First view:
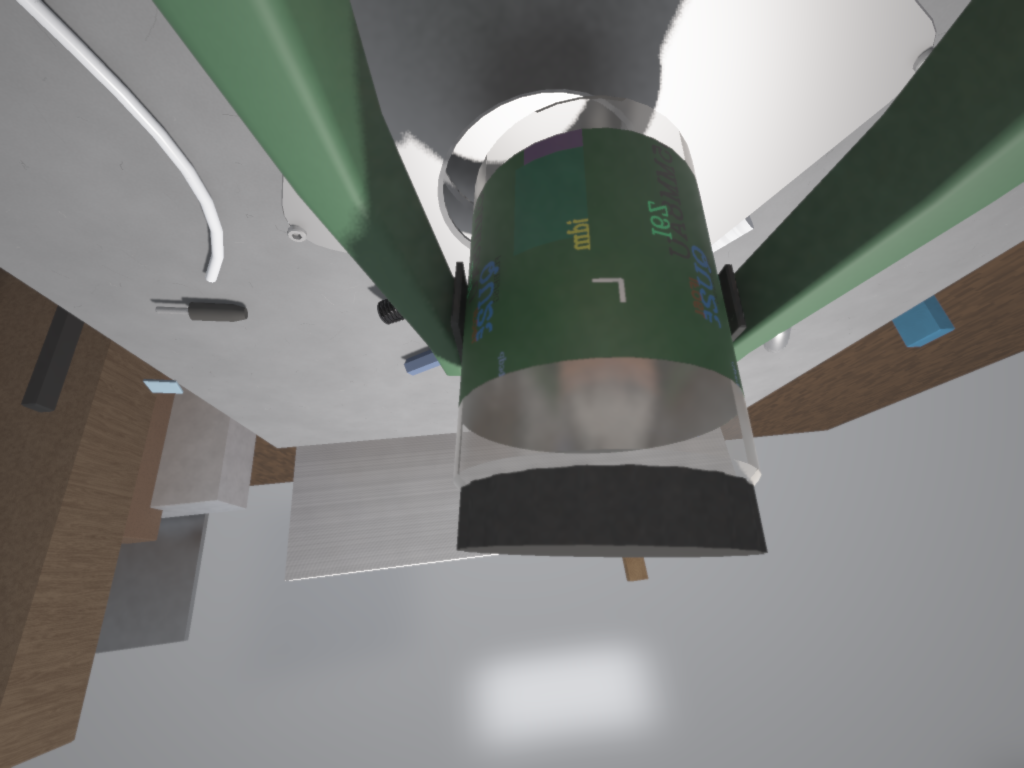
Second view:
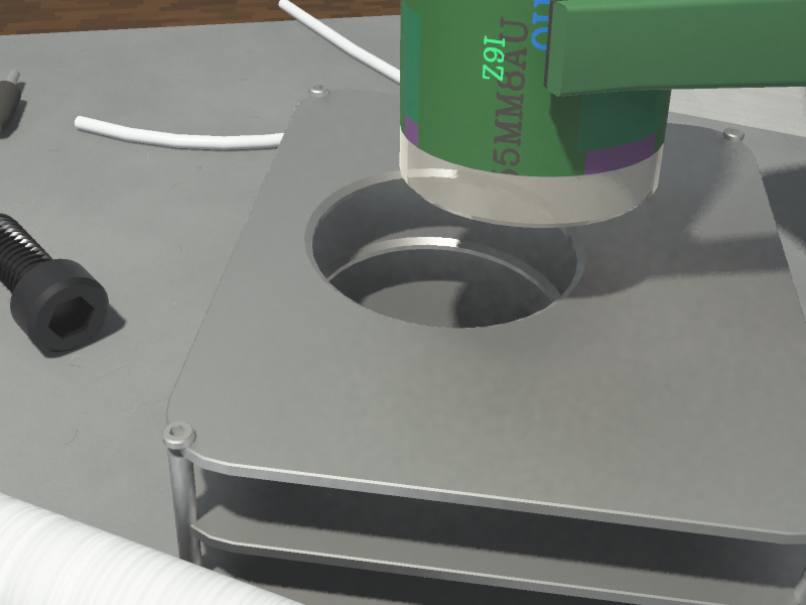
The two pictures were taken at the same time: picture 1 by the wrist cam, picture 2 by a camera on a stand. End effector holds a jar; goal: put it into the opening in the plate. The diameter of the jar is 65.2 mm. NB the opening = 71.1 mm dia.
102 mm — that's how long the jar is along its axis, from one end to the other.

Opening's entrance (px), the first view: (540, 196)
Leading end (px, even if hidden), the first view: (579, 199)
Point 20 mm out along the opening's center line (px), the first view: (548, 237)
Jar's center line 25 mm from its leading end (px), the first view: (583, 263)
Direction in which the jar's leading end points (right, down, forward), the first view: [0.02, -0.92, 0.40]
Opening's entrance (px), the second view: (445, 240)
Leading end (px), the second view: (527, 175)
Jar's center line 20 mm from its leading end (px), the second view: (533, 99)
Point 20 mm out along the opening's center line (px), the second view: (451, 175)
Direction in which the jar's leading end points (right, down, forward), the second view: [-0.01, 0.87, 0.50]
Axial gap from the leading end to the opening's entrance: 22.0 mm
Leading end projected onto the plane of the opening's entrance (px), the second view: (517, 246)
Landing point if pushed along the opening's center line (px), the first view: (567, 151)

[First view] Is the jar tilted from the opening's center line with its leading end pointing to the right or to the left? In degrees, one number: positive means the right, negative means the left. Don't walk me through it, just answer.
8

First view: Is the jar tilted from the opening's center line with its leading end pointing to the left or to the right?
Right

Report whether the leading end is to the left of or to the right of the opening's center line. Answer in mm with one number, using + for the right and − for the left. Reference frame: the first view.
12.5

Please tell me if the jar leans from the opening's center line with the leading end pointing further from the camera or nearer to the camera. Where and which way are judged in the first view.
Further

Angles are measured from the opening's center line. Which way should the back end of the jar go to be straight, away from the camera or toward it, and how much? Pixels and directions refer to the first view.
Away from the camera, 2 degrees.

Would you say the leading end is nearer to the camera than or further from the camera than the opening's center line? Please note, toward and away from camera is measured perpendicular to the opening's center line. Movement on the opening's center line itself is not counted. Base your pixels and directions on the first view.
Nearer

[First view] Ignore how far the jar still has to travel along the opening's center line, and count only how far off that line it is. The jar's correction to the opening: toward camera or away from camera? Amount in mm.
Away from camera, 14.6 mm.

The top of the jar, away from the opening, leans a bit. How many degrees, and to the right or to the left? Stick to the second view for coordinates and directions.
4° to the left

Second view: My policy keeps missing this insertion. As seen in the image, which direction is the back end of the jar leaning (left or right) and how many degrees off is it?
Left, 4 degrees
